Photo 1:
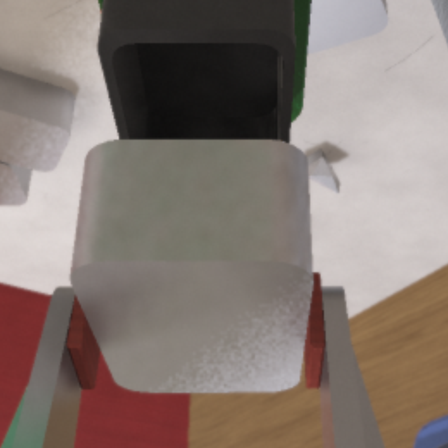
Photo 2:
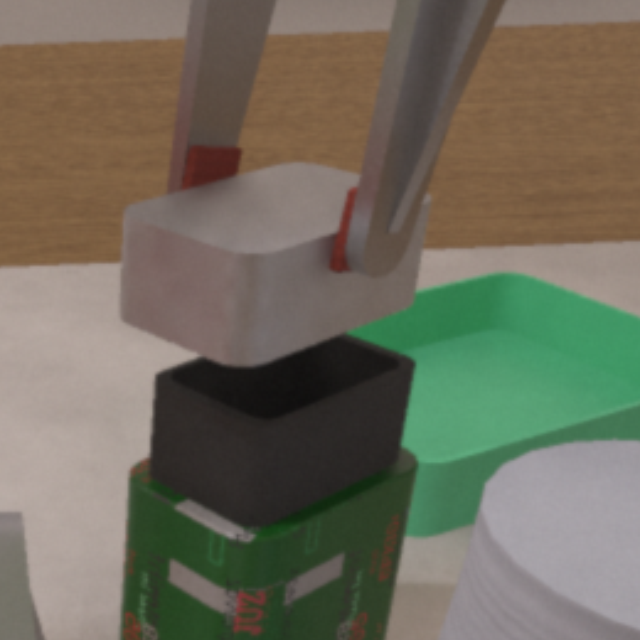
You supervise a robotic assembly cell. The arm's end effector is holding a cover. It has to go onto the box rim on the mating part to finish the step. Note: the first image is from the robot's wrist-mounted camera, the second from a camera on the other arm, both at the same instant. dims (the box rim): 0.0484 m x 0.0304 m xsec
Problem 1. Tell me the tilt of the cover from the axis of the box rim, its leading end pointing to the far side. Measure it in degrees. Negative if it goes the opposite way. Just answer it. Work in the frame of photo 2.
0
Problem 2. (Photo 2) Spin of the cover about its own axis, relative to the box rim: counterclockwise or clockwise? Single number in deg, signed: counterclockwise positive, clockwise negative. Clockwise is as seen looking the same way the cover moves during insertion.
0
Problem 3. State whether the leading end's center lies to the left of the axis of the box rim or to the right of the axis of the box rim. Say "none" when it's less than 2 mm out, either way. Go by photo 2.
left
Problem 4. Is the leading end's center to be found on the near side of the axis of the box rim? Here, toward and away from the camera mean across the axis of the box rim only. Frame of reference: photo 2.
yes
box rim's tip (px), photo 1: (203, 131)
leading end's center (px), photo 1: (204, 230)
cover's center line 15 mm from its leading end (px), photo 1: (201, 307)
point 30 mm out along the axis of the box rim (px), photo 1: (198, 283)
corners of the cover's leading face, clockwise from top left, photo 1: (77, 138), (310, 137), (295, 296), (128, 296)
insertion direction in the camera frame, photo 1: [0.00, -0.87, 0.49]
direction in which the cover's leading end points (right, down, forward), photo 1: [0.00, -0.87, 0.49]
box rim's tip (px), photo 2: (285, 369)
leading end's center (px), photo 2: (266, 308)
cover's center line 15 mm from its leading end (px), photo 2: (274, 232)
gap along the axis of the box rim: 15.2 mm
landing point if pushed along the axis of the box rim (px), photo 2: (258, 380)
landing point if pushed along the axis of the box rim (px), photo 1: (206, 159)
